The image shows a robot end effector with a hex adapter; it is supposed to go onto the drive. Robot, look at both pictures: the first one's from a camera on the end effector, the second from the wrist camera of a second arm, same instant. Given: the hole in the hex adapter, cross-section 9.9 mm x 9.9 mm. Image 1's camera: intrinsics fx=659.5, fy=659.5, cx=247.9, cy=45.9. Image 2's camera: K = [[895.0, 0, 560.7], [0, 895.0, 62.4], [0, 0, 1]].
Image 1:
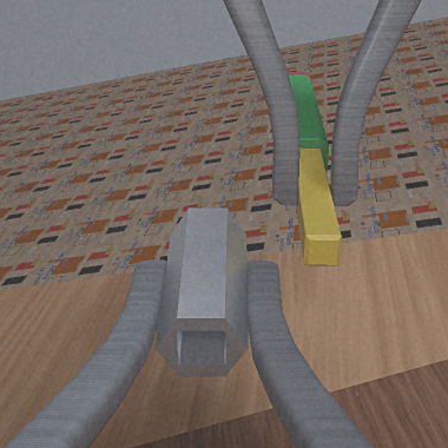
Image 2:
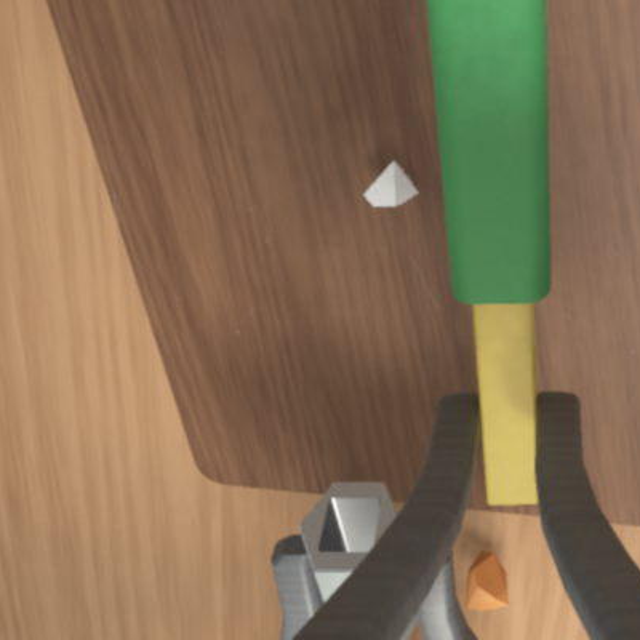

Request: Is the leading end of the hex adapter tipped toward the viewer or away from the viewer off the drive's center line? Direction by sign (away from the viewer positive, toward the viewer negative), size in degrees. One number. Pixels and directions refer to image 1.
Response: -7

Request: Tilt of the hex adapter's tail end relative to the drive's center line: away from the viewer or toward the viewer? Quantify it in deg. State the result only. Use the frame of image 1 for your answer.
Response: Away, 7 degrees

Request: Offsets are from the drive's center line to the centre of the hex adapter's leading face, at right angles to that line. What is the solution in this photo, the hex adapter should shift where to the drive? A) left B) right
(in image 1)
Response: B

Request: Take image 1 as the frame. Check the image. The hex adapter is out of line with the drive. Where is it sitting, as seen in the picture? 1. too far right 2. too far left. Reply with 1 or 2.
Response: 2

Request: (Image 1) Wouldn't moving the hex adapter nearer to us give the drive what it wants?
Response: No

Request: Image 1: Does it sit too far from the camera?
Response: No.
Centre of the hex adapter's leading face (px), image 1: (208, 234)
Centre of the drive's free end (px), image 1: (322, 252)
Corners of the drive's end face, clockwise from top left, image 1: (308, 239), (339, 239), (337, 265), (306, 265)
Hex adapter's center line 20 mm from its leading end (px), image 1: (205, 293)
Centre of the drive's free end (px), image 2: (513, 485)
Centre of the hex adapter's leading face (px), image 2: (350, 524)
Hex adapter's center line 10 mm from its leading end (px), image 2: (358, 552)
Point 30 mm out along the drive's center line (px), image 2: (519, 582)
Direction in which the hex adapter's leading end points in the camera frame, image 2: [-0.02, -0.82, -0.57]
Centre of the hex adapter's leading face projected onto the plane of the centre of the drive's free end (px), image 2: (349, 518)
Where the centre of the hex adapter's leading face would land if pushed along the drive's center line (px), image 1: (208, 230)

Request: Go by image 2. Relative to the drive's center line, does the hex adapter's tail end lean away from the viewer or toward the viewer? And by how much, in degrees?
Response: Away, 6 degrees

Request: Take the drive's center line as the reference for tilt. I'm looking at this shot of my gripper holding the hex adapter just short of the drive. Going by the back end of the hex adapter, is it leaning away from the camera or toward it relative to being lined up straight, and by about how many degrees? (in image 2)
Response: Away from the camera, 6°
